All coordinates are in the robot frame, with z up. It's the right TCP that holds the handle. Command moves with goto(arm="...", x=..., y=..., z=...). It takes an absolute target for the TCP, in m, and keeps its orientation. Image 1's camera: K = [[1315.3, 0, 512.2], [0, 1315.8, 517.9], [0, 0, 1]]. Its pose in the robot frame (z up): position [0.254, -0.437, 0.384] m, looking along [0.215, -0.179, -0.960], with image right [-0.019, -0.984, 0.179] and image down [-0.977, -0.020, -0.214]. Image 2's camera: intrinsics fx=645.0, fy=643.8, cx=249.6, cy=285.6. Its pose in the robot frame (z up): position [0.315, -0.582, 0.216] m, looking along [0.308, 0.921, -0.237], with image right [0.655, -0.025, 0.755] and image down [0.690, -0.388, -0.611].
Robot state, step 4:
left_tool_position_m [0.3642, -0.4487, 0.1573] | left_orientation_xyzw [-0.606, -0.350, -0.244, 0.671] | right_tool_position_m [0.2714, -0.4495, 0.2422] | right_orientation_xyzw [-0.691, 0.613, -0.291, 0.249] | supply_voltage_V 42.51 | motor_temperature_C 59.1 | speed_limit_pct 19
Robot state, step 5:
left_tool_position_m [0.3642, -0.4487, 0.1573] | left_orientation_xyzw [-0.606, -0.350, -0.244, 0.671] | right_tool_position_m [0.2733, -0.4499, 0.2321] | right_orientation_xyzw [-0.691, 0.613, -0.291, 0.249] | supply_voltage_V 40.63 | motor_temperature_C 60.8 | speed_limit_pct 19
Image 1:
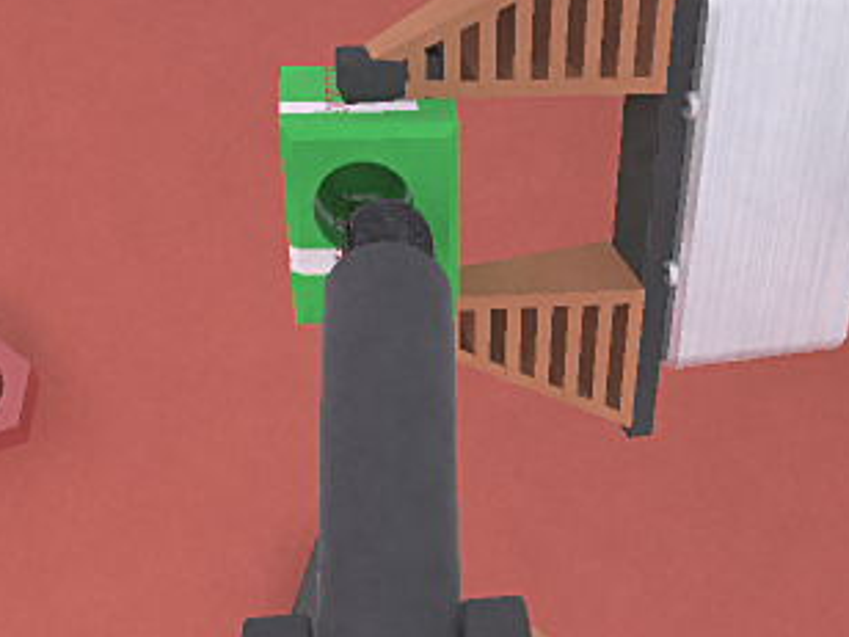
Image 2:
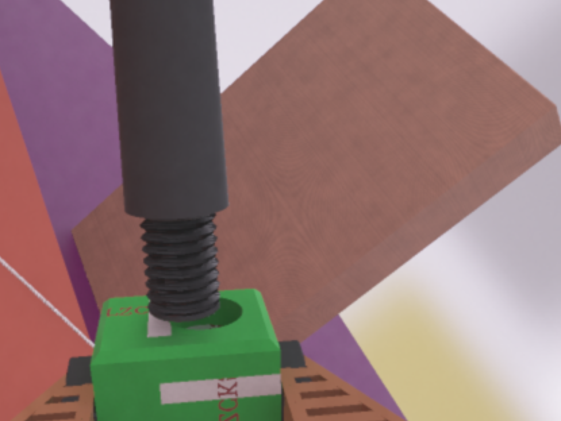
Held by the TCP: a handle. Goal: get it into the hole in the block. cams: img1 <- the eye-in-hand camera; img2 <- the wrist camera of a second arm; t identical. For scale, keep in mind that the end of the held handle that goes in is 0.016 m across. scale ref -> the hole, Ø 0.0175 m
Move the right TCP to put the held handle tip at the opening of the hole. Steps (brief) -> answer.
Now at [0.2733, -0.4499, 0.2321]
Move by [0.0047, 0.0043, 0.0011]
x: 0.2733 + 0.0047 = 0.2780
y: -0.4499 + 0.0043 = -0.4456
z: 0.2321 + 0.0011 = 0.2332
Answer: goto(arm="right", x=0.2780, y=-0.4456, z=0.2332)

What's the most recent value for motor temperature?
60.8 C

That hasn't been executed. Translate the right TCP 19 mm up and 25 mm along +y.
goto(arm="right", x=0.2733, y=-0.4249, z=0.2511)

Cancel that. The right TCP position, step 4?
[0.2714, -0.4495, 0.2422]
